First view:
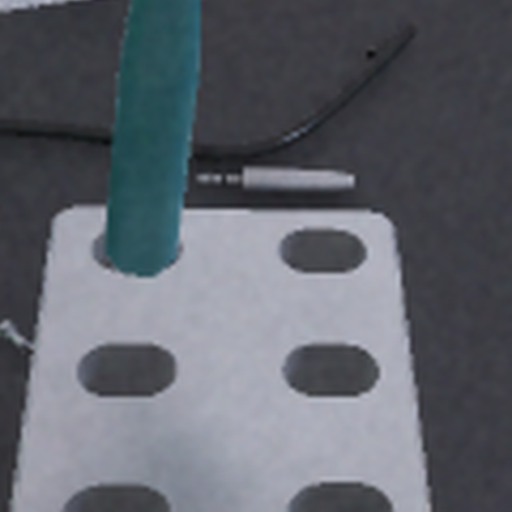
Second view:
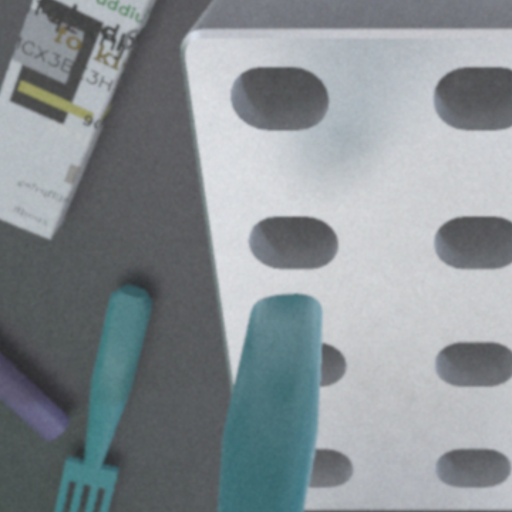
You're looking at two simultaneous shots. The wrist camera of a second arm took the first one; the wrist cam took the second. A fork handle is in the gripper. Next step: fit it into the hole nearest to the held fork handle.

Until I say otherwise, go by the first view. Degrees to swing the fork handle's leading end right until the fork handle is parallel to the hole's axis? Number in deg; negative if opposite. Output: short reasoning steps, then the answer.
Leading end at x=138, y=269
50 mm back along its center line: x=164, y=14
If it were straight, that would be at x=124, y=44
The difference has a component of 44.0 px right
At about 6.25 px/mm, that's 44.0 / 6.25 = 7.0 mm
Its rear end leans asin(7.0 / 50) = 8° that way, so its leading end points left
Answer: 8

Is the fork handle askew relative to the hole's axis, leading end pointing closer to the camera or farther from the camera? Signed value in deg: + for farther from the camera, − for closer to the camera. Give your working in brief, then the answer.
If it were straight, the fork handle would be seen about 46° from end-on
It's seen about 59° from end-on
Its rear end leans 59 - 46 = 13° farther from the camera, so its leading end points closer to the camera
Answer: -13

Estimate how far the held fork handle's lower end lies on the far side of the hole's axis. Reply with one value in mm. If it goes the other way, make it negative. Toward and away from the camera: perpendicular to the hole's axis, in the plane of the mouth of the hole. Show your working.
The first view: leading end at x=138, y=269, hole at x=127, y=369
The second view: leading end at x=288, y=305, hole at x=293, y=243
Let g be the gap along the axis, d the offset away from the first view's camera, and s the offset to the right in the first view
s ≈ 3.4 mm
In the first view it looks 18.4 mm out along the axis: 0.66 g + 0.75 d - 0.01 s = 18.4
In the second view it looks 11.5 mm out along the axis: 0.6 g - 0.74 d - 0.31 s = 11.5
Solving: g = 24.6 mm, d = 3.0 mm
Answer: 3.0

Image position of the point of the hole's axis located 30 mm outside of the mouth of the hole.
x=119, y=261

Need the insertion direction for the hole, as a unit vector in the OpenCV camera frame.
[-0.09, 0.69, 0.72]

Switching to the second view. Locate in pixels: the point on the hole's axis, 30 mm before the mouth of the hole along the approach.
x=268, y=337

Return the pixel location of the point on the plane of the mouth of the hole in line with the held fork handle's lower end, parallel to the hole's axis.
x=306, y=231

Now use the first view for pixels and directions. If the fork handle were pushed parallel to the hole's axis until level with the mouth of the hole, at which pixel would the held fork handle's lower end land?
x=144, y=357
